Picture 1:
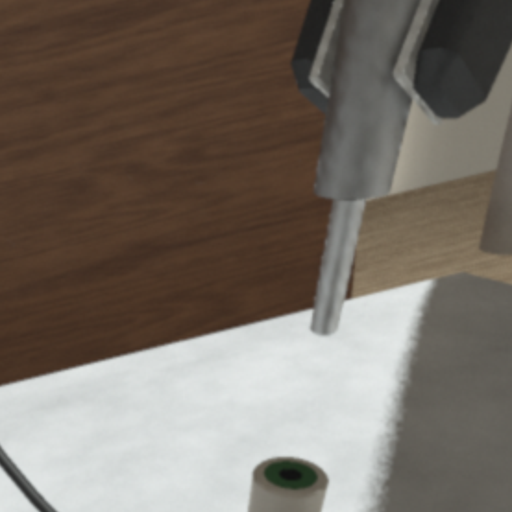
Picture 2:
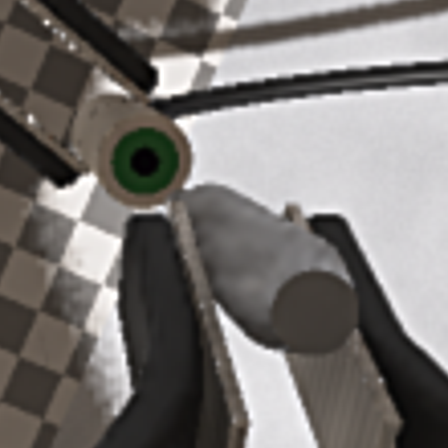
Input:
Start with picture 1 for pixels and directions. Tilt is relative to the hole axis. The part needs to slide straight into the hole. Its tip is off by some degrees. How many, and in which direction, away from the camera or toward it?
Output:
3.9 degrees, away from the camera.
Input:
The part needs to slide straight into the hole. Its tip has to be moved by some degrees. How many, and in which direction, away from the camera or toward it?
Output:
3.9 degrees, toward the camera.
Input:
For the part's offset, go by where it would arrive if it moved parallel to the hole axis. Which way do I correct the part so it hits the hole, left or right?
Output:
left
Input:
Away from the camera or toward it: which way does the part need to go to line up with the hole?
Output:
toward
